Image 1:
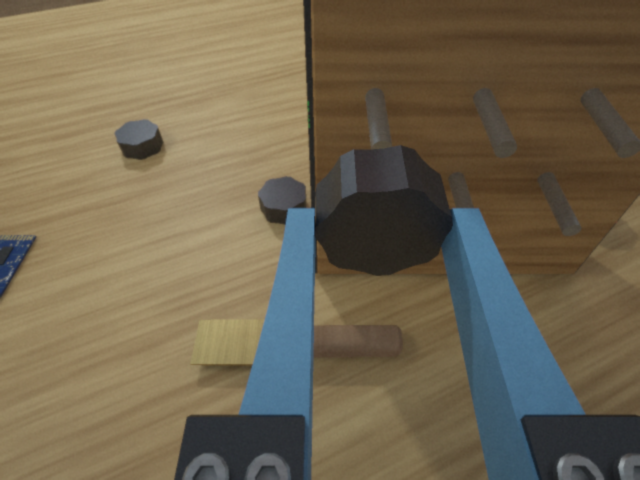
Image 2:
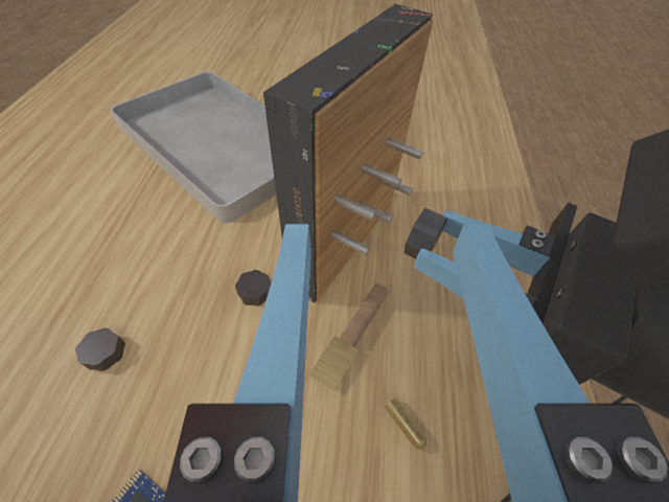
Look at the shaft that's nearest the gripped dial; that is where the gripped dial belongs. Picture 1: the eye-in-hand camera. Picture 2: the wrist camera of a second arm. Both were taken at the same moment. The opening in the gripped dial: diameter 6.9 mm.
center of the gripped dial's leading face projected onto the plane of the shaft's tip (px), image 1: (369, 123)
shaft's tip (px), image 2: (374, 216)
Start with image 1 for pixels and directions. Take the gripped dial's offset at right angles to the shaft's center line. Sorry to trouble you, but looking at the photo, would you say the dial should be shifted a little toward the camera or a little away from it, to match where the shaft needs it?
away
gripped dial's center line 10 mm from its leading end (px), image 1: (381, 224)
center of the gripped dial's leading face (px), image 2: (415, 230)
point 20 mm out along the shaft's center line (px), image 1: (388, 194)
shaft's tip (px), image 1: (381, 149)
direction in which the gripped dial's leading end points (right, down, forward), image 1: [0.00, -0.78, 0.63]
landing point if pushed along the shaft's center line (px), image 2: (372, 210)
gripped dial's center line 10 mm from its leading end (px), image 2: (430, 237)
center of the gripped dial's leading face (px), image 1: (377, 194)
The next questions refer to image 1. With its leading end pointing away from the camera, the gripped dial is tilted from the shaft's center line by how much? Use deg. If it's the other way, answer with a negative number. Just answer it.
0
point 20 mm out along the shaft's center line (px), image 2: (401, 228)
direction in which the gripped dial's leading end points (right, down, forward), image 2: [-0.85, -0.45, 0.29]
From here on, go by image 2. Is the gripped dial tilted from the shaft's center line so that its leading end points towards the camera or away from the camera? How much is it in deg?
0°
